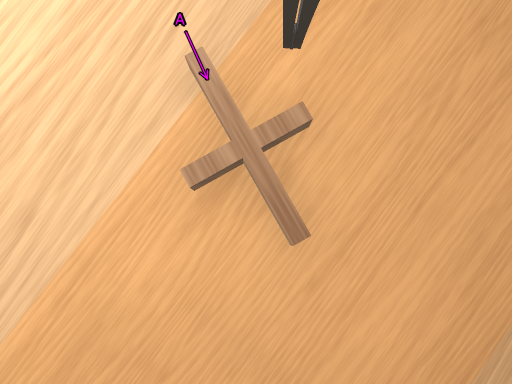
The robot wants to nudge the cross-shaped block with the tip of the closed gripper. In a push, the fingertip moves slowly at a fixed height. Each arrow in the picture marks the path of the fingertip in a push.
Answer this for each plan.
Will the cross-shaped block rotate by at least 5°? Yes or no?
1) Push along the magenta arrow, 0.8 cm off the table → No
